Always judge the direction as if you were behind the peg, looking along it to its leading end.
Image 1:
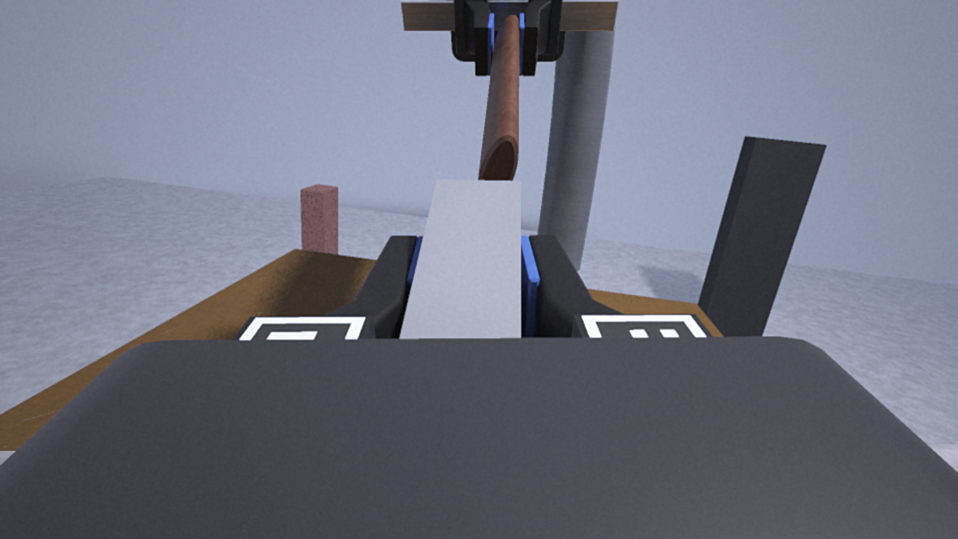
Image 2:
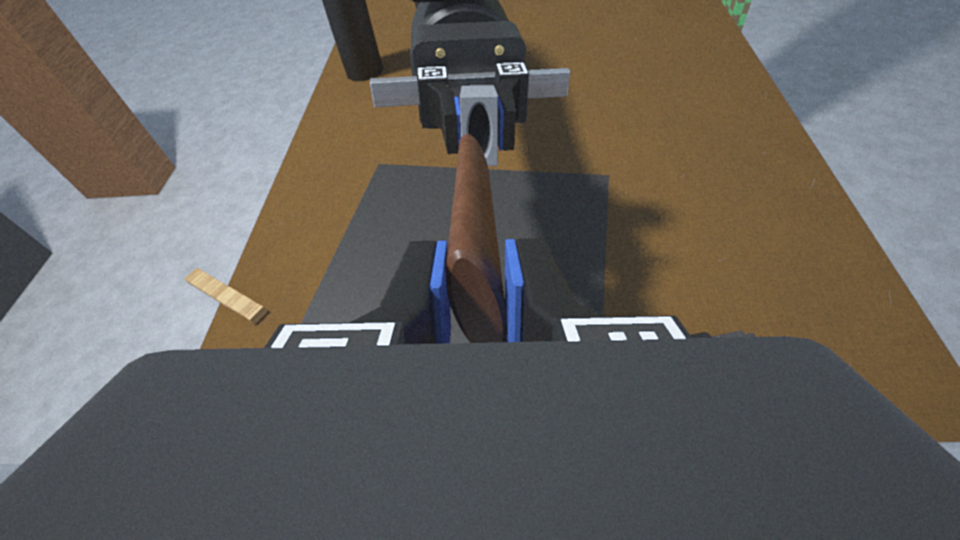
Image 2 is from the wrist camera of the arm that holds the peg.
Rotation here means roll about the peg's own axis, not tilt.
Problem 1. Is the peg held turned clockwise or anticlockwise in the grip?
anticlockwise
